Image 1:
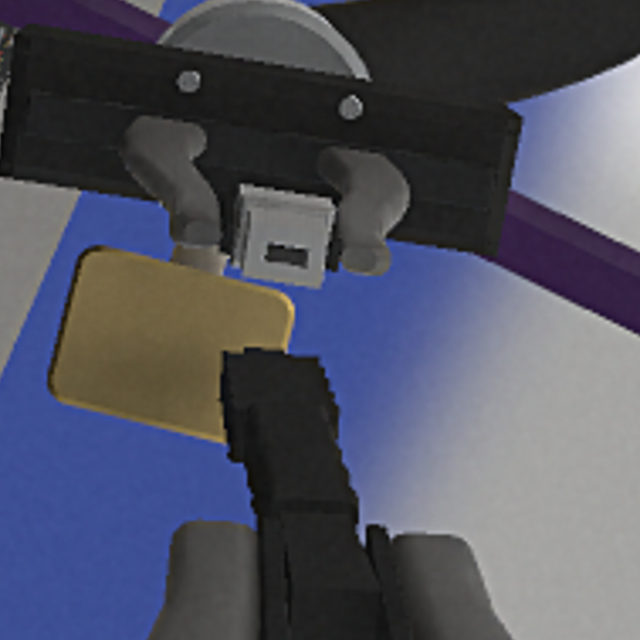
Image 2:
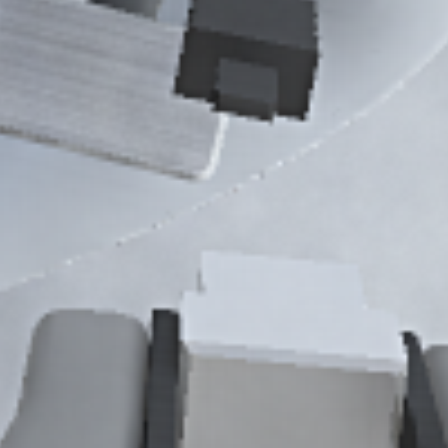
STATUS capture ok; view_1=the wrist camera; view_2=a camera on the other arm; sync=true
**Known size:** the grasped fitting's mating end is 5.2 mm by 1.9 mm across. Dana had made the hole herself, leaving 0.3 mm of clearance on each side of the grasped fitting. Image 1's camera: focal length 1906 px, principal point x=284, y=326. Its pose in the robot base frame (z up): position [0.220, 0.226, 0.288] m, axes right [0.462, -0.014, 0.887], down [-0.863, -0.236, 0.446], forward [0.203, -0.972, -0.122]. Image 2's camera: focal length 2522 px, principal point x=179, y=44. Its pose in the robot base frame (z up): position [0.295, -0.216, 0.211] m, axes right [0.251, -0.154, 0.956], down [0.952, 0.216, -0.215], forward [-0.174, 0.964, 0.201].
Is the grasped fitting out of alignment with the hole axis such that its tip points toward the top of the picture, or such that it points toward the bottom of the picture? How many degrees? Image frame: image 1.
0 degrees

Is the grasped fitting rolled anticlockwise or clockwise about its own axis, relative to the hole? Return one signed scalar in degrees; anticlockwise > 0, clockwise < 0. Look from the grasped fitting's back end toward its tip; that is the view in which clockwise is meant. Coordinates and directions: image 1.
6

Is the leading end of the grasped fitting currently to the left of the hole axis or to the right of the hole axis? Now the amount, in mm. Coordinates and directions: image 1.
left, 4.0 mm

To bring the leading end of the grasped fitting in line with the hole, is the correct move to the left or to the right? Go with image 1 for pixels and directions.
right

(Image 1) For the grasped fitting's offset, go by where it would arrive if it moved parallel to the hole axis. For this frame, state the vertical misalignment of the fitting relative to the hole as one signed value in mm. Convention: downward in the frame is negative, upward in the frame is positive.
-7.9 mm

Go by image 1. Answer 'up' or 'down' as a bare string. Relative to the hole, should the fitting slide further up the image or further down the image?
up

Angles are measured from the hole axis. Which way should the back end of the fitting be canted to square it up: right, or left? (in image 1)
It should be canted left.

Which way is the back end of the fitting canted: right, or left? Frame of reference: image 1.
It's canted right.

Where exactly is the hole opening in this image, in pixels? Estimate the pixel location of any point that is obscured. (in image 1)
x=285, y=255

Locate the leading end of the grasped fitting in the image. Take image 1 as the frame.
x=263, y=354

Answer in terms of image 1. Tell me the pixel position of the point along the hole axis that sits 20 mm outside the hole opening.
x=291, y=282

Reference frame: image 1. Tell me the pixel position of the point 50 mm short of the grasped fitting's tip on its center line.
x=292, y=465

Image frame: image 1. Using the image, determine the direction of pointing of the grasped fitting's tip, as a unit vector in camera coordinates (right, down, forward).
[-0.07, -0.22, 0.97]

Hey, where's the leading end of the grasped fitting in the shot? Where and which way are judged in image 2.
x=243, y=107

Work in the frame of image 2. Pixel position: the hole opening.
x=274, y=310

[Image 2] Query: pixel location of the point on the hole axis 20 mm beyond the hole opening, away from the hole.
x=267, y=233

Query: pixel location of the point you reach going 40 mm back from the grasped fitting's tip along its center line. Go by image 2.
x=250, y=16

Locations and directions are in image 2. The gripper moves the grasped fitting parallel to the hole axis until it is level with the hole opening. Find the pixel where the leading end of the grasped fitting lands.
x=250, y=195

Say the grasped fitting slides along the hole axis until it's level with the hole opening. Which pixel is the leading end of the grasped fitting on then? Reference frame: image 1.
x=257, y=310

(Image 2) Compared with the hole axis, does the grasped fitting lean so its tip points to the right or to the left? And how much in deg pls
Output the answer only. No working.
left, 2 degrees

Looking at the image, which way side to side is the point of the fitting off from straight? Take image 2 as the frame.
Left
